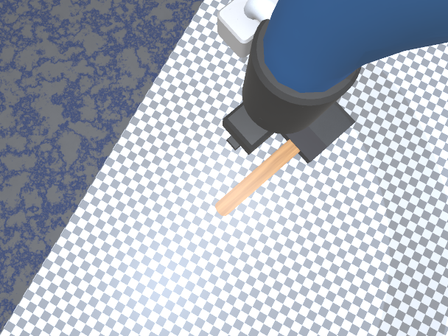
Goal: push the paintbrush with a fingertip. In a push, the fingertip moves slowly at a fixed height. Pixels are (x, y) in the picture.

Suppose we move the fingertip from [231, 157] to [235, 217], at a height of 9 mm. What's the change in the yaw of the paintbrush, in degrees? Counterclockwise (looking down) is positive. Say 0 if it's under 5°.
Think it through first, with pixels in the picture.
In the picture, it goes mostly down.
The center of mass is at [293, 146].
The push's line passes left of the center of mass.
Pushing down, left of the center of mass, turns it counterclockwise.
Answer: 13
